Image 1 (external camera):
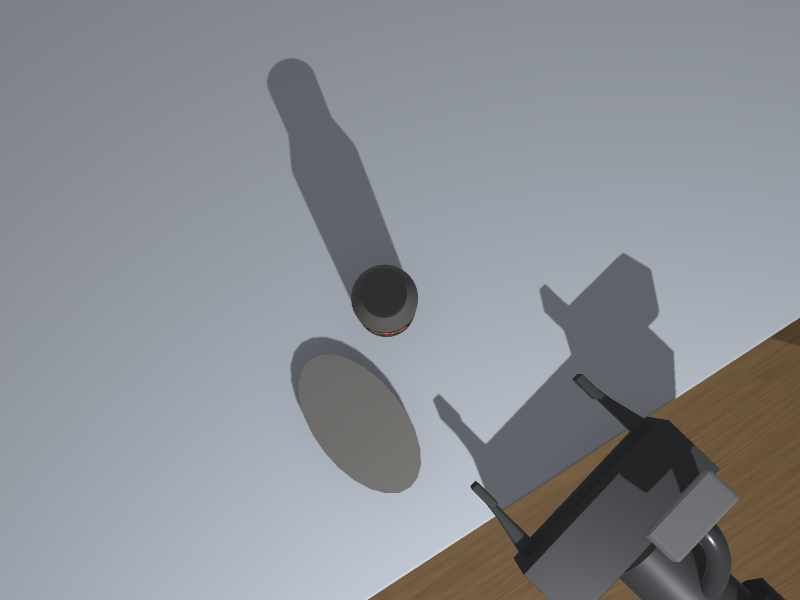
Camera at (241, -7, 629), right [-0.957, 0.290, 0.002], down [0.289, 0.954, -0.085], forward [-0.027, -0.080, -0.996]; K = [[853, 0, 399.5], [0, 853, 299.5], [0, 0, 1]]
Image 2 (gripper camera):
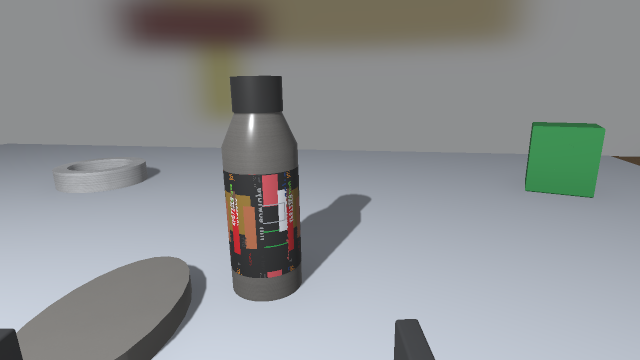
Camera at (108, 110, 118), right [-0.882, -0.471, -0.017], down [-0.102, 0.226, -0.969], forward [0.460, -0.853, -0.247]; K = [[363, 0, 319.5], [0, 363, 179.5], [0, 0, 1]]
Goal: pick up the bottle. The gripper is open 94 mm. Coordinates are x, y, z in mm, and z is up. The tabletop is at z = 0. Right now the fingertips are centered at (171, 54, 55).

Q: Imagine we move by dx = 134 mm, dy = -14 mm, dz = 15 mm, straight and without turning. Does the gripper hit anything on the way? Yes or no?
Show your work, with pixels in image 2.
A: Path of the gripper's tip: (209, 347) to (5, 204)
Height above the table: 55 mm to 70 mm
Nothing is in the way.
Answer: No

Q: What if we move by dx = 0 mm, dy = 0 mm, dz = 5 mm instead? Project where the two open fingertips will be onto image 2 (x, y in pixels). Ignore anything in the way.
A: (18, 336) and (394, 327)
